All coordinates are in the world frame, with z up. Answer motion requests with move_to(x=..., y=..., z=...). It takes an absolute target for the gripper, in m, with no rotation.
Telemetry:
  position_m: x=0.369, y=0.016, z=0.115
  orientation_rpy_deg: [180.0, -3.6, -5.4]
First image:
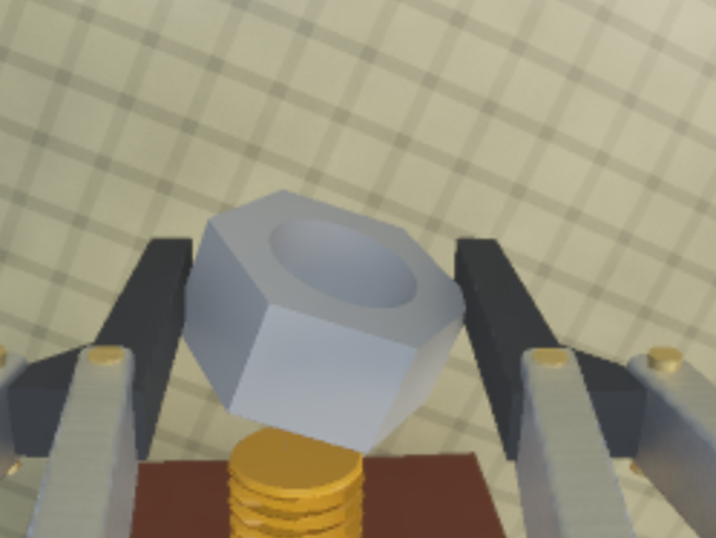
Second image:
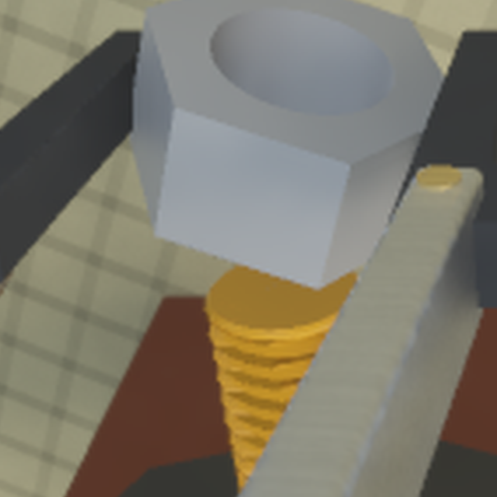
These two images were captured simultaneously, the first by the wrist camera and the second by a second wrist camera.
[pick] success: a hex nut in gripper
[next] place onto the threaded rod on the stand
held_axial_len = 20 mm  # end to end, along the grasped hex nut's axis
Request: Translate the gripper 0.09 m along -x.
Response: move_to(x=0.279, y=0.016, z=0.115)
